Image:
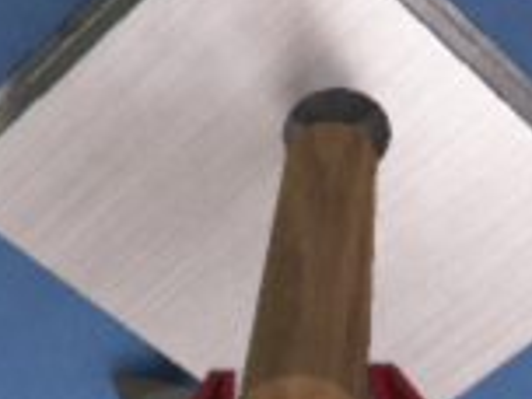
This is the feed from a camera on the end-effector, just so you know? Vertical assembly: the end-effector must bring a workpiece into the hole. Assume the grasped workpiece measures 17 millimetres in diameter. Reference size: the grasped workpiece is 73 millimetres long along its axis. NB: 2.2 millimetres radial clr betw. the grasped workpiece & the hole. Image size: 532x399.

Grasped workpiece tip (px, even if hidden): (331, 159)
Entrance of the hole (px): (336, 135)
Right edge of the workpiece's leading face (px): (370, 157)
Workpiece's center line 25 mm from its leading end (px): (323, 232)
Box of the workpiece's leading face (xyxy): [293, 124, 370, 193]
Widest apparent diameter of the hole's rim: 109 px
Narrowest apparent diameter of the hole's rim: 94 px
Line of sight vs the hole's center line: 31°
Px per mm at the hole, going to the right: 5.1
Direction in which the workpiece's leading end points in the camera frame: [0.07, -0.38, 0.92]
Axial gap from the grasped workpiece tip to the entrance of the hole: 12.8 mm
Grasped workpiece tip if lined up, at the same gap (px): (341, 171)
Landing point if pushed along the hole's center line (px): (328, 124)
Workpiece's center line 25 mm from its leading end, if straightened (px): (340, 240)

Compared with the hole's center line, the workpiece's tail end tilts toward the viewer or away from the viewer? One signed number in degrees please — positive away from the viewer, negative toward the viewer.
-4

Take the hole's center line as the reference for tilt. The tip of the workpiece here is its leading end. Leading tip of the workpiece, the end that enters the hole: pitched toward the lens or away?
Away

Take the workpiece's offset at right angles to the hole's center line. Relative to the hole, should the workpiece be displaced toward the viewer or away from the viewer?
Away from the viewer

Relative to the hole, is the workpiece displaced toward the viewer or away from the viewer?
Toward the viewer
